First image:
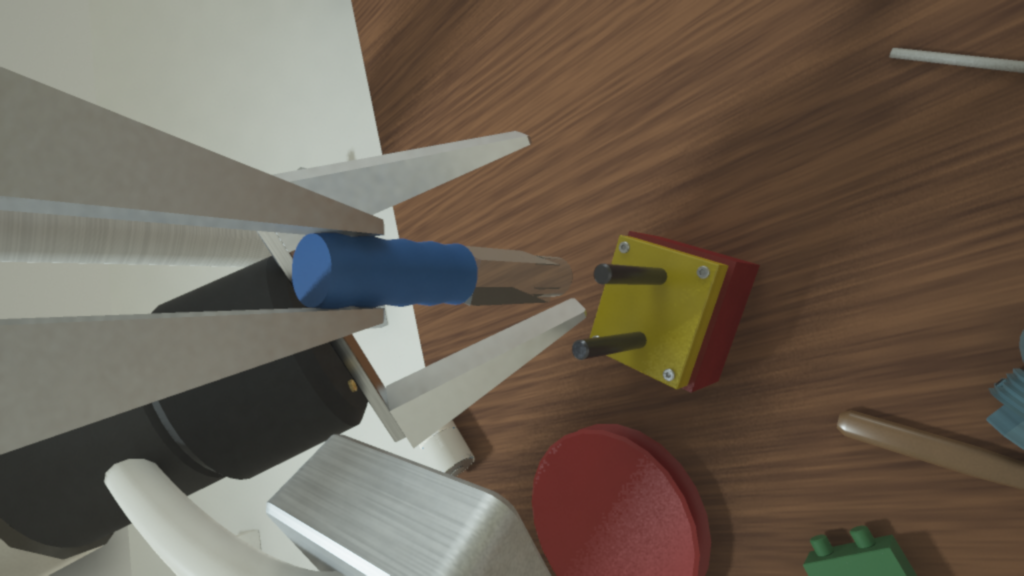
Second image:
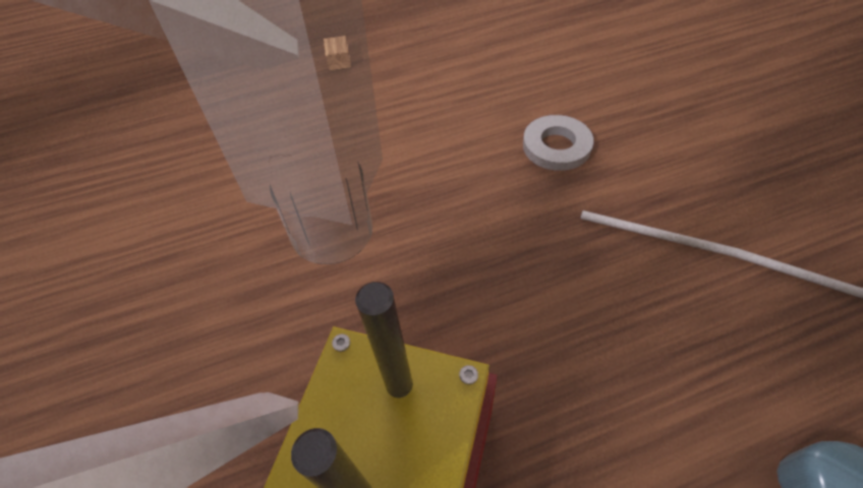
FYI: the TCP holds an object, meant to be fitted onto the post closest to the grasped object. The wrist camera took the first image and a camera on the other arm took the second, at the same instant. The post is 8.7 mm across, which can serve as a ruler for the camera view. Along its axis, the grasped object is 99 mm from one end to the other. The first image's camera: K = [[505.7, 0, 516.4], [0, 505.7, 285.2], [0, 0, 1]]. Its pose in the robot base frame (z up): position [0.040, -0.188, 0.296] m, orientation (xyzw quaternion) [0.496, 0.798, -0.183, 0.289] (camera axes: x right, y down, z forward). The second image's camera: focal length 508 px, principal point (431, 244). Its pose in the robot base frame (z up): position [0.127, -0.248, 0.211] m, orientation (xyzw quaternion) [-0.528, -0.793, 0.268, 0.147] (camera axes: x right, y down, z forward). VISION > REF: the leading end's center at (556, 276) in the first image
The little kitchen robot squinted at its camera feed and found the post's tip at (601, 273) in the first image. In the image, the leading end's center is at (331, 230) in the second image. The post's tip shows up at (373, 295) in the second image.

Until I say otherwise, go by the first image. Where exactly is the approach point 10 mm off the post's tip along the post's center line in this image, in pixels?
(588, 273)
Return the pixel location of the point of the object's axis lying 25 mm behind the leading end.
(515, 275)
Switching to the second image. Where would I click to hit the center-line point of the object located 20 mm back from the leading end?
(307, 149)
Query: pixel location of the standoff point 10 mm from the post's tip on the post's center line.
(366, 272)
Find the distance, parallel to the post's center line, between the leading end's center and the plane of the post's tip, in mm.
26.9 mm
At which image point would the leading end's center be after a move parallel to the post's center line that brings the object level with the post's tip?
(357, 303)
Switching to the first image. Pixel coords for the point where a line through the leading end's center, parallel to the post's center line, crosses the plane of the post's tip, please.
(593, 277)
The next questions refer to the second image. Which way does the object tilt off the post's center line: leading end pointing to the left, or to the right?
left
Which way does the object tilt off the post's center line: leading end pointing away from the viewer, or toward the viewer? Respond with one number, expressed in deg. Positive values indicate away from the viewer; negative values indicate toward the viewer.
1
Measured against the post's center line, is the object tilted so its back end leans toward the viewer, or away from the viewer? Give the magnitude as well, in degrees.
toward, 1°
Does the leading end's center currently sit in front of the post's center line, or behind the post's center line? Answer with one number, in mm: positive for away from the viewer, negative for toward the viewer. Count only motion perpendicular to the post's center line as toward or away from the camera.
-0.5
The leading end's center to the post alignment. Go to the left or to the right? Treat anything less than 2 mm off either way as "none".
right
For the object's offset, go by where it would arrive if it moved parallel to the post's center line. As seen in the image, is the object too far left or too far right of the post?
Too far left
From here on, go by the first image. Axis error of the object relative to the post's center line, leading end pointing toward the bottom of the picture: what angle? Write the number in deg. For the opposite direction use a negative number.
0
